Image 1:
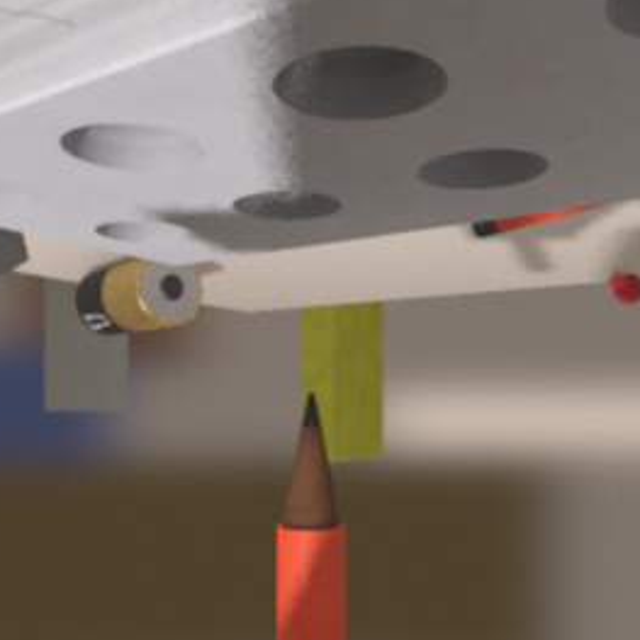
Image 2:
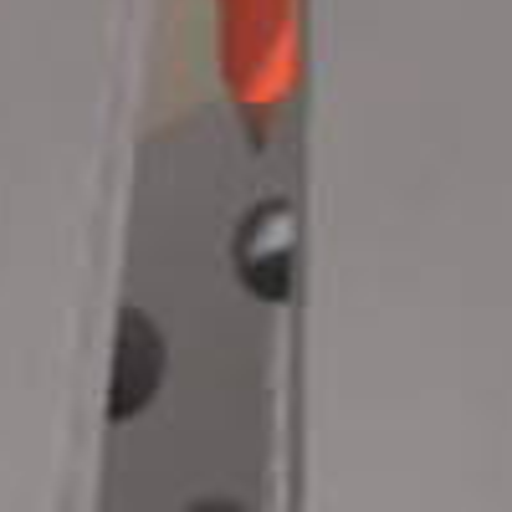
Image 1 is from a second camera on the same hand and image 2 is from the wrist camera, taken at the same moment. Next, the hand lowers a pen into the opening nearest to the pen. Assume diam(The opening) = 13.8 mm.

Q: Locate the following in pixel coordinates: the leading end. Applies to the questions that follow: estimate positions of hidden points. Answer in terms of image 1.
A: [311, 393]

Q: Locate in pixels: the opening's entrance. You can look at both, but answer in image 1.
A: [287, 206]

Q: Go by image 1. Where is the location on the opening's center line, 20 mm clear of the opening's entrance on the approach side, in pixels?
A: [287, 365]

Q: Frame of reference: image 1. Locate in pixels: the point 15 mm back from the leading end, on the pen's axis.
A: [311, 513]

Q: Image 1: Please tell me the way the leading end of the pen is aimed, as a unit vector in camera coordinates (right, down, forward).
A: [0.00, -1.00, 0.00]

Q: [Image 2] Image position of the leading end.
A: [257, 150]

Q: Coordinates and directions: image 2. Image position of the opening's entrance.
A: [283, 248]

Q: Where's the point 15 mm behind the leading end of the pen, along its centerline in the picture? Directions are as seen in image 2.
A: [255, 76]

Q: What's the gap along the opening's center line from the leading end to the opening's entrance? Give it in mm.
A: 23.5 mm

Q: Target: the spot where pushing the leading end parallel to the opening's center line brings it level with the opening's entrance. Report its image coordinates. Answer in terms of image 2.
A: [260, 256]

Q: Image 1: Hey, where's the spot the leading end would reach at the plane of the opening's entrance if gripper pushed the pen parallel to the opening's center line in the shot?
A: [311, 204]

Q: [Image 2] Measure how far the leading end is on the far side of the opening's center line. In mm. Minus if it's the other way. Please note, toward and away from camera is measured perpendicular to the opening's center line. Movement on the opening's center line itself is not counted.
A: -0.9

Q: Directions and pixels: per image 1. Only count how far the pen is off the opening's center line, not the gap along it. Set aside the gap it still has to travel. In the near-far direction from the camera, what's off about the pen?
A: It's too near the camera.

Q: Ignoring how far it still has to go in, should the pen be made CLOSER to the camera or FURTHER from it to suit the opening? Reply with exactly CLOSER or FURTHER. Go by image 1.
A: FURTHER
